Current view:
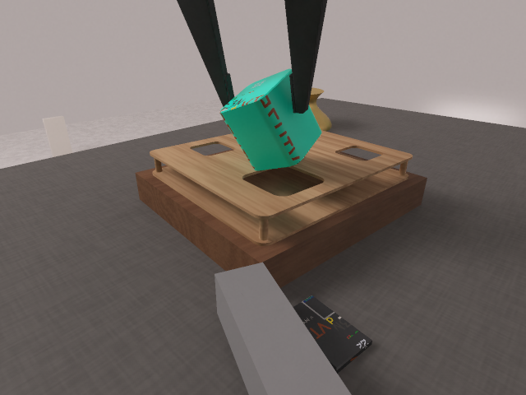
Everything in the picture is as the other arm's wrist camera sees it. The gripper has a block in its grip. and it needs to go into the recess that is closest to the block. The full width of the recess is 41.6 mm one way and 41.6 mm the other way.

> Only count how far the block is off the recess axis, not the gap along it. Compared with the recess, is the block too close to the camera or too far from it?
Too far
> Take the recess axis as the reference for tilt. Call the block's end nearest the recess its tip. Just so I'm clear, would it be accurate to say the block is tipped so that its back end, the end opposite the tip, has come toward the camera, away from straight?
Yes
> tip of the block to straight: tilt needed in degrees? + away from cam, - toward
-7°
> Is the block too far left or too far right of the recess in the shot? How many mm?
Right, 2.5 mm
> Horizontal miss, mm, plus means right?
2.5 mm
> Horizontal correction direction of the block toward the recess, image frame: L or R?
L
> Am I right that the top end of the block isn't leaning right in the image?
Yes
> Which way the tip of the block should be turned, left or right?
It should be turned to the left.
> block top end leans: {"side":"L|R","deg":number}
{"side":"L","deg":28}
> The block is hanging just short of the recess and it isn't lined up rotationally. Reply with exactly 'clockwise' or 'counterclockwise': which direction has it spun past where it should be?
counterclockwise
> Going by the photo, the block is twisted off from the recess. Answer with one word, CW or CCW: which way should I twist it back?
CW
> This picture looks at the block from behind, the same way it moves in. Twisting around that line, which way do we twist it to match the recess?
Clockwise.
